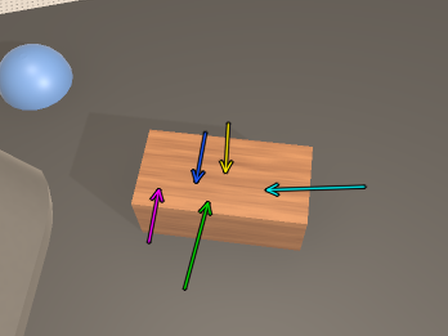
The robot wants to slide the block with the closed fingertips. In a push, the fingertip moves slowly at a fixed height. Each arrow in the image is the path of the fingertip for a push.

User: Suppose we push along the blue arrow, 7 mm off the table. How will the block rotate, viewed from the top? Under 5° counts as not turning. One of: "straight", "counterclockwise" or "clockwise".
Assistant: counterclockwise
